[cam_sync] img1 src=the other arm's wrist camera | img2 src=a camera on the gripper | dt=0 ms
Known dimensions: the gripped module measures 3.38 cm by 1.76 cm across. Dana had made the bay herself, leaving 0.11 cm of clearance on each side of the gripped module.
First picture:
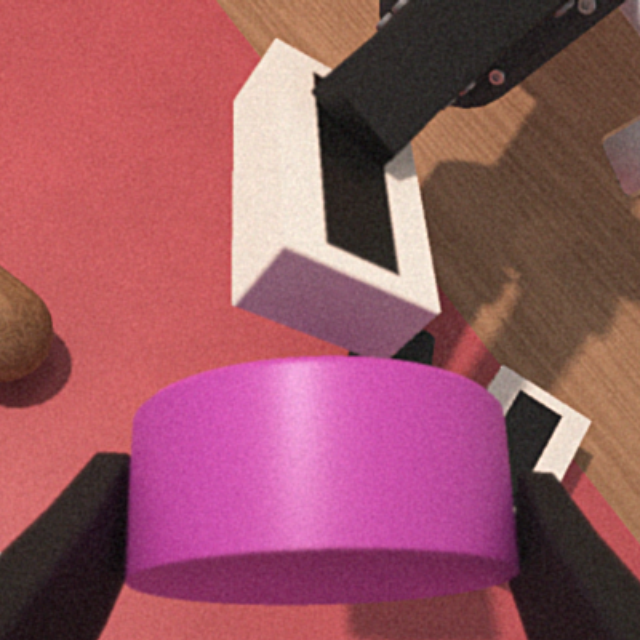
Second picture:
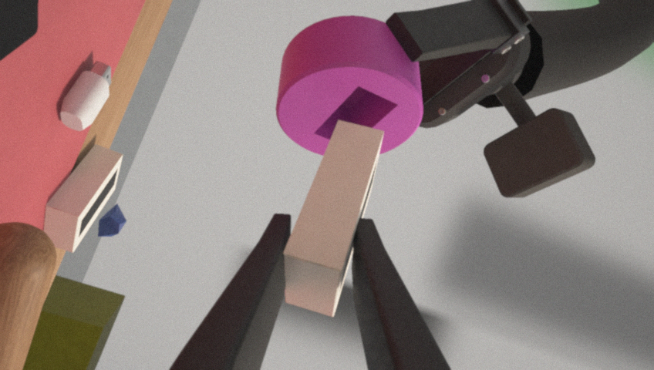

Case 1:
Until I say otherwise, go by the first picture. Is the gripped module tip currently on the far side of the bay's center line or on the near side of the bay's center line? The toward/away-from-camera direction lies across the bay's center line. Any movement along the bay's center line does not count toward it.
far side
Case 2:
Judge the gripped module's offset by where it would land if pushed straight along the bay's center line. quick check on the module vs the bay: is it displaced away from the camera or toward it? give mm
away from the camera, 0.8 mm
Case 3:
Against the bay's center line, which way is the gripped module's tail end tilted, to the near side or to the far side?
far side
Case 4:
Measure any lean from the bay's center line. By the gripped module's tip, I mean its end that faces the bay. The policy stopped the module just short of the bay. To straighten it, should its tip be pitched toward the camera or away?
Its tip should be pitched away from the camera.
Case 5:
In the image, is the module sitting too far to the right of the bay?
Yes
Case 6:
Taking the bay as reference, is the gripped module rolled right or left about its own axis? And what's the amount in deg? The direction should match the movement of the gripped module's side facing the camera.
right, 29 degrees
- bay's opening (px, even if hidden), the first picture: [325, 418]
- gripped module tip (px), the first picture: [337, 310]
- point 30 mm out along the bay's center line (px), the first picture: [321, 262]
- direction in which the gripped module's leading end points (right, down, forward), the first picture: [0.05, 0.80, -0.60]
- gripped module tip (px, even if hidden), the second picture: [356, 155]
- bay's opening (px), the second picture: [353, 119]
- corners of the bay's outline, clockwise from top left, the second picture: [358, 86], [398, 104], [350, 147], [313, 133]
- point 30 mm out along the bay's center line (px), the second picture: [353, 178]
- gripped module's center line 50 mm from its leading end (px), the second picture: [320, 260]
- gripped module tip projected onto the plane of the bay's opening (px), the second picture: [356, 115]
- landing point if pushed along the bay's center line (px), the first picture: [341, 418]
